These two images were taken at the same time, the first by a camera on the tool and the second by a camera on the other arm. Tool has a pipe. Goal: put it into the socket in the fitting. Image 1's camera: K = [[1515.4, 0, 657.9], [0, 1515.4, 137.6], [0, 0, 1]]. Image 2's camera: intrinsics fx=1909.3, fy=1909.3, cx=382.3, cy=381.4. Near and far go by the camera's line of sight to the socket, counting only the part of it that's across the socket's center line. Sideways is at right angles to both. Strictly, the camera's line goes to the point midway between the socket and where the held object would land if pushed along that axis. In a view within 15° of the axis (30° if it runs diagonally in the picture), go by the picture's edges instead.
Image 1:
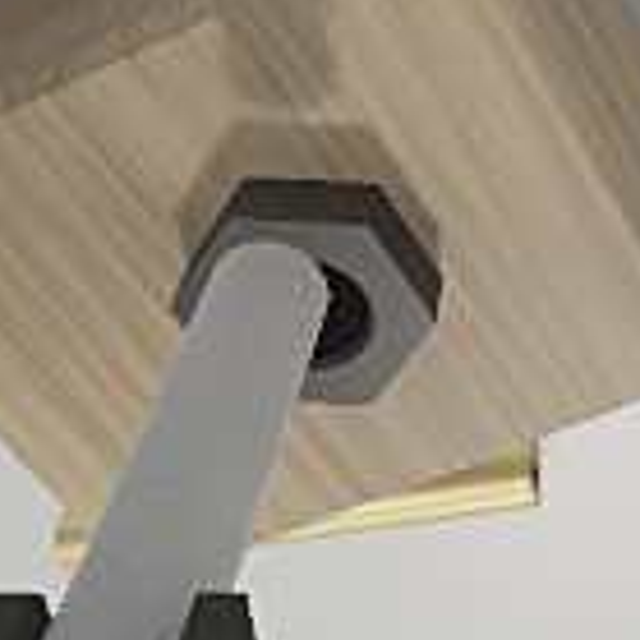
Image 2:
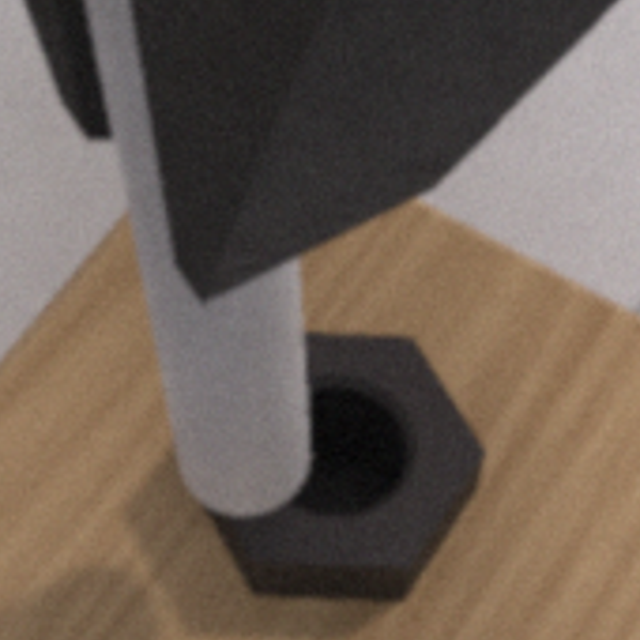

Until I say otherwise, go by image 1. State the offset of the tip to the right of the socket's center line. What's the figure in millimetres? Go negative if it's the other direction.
-2.9
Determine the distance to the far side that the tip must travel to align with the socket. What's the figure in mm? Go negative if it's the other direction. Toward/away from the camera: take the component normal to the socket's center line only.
+7.0
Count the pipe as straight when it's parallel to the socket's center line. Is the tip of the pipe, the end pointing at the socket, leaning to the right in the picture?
Yes
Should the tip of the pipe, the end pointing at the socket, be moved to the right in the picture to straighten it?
No
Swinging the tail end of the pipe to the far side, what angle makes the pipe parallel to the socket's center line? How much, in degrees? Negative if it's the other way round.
+3.0
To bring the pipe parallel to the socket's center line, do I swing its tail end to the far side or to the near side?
far side
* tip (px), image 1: [270, 291]
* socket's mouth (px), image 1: [303, 316]
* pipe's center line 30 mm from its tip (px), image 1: [152, 589]
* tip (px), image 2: [244, 455]
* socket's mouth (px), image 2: [335, 444]
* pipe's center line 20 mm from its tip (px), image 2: [225, 306]
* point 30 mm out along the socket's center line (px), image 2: [352, 196]
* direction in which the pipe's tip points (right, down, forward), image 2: [-0.01, 0.45, 0.89]
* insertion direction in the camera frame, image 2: [-0.05, 0.50, 0.87]
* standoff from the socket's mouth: 6.6 mm
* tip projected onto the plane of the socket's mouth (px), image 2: [245, 500]
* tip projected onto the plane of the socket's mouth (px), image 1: [286, 238]
